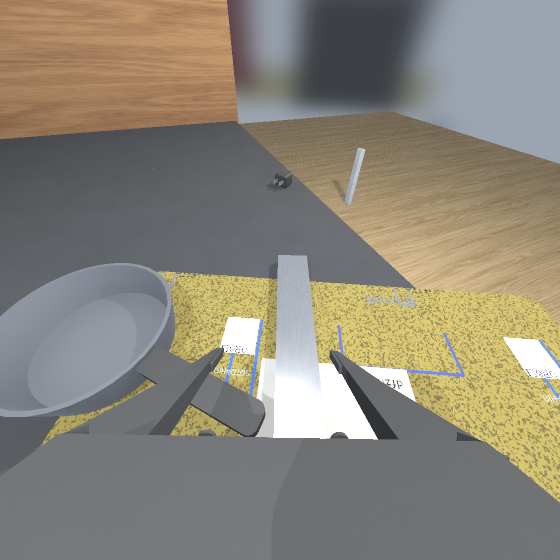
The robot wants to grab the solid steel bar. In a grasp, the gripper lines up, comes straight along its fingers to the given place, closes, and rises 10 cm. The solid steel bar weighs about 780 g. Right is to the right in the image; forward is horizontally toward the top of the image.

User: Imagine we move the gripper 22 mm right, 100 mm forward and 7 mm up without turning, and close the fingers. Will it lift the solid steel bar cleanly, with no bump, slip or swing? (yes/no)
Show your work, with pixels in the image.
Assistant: Open fingertips: (262, 251) and (337, 253)
Their height above the table: 64 mm
Way in: clear.
Between the pads: nothing. They close 69 mm to the side of it.
Answer: no

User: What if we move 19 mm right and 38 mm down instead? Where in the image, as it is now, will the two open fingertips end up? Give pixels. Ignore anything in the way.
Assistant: (255, 371) and (344, 373)

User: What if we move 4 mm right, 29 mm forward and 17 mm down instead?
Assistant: (237, 327) and (324, 329)

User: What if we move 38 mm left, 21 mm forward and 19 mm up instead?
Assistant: (169, 309) and (275, 312)

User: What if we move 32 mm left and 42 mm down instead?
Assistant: (194, 372) and (282, 374)
